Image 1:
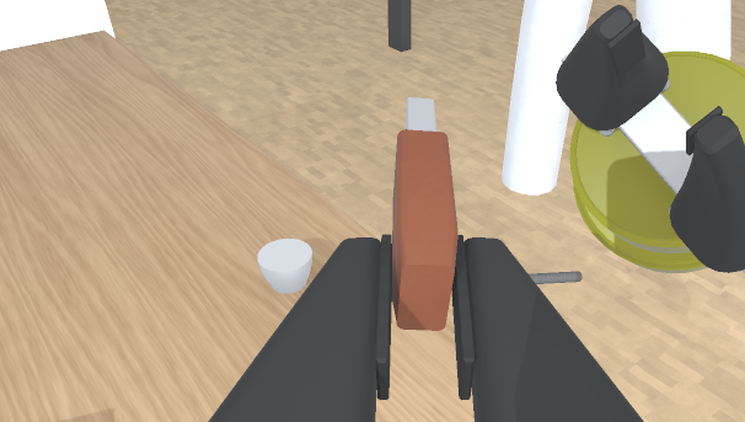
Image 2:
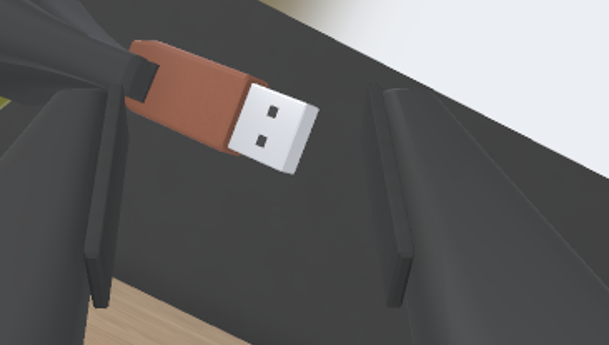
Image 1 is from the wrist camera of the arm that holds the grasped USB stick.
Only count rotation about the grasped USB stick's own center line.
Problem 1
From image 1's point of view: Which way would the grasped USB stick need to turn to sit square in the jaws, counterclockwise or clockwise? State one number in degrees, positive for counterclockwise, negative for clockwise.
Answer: 4

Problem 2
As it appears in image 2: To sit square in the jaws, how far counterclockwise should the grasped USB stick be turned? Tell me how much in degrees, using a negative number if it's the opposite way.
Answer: -4

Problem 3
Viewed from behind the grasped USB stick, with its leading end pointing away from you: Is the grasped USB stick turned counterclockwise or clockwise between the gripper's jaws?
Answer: Clockwise

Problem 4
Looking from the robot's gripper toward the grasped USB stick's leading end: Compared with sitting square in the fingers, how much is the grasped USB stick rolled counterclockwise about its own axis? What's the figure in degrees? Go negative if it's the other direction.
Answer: -4
